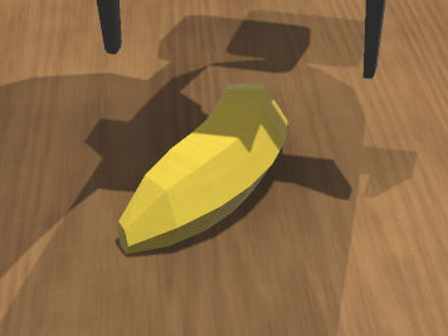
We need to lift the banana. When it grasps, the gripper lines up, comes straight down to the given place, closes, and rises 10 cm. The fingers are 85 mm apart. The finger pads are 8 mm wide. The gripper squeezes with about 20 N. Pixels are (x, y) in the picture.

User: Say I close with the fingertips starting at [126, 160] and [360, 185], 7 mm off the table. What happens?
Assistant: It's held firmly, and lifts cleanly.
